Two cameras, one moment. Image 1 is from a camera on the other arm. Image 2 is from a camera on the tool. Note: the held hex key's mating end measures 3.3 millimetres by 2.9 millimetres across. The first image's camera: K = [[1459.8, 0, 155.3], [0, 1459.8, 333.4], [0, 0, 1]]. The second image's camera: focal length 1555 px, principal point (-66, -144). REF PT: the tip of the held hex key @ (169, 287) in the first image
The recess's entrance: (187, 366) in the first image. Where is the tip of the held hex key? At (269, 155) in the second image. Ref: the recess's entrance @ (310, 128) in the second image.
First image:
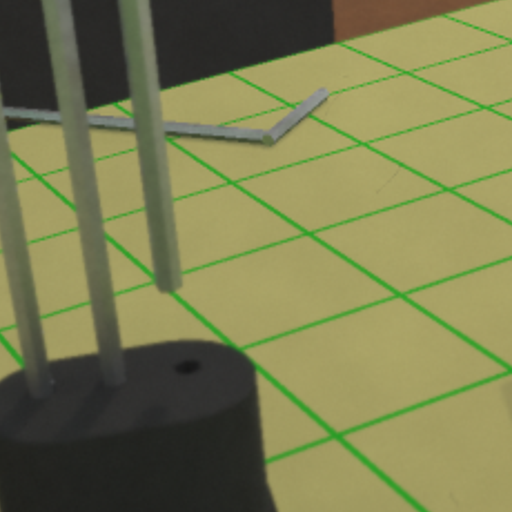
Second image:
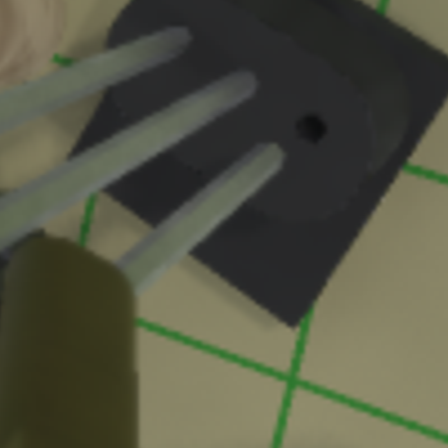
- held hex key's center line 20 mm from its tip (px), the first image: (149, 130)
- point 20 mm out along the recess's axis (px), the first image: (168, 218)
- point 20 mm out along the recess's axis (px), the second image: (269, 161)
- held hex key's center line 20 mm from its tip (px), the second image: (217, 200)
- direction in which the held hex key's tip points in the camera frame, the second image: [0.44, -0.04, 0.89]
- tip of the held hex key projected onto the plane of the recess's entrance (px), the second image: (294, 136)
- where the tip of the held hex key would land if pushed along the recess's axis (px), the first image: (180, 375)
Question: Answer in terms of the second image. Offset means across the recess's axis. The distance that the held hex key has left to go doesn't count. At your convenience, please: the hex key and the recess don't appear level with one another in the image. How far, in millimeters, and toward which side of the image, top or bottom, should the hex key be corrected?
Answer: Toward the top, 1.0 mm
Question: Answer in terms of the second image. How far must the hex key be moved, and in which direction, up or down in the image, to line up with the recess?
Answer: 1.0 mm up
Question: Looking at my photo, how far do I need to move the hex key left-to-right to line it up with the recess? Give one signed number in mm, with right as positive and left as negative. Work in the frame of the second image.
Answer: +1.8 mm
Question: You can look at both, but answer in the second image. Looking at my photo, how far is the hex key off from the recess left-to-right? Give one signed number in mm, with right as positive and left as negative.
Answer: -1.8 mm
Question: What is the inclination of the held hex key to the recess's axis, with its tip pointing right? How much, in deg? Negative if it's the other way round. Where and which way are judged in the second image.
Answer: 1
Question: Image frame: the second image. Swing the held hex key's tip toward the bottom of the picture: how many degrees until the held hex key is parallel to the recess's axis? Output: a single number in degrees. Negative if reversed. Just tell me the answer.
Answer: 2
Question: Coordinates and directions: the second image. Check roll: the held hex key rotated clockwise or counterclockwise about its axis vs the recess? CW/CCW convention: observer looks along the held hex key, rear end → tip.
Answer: counterclockwise
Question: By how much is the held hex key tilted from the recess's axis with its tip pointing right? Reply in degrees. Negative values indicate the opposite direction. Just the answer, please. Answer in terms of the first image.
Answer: 0
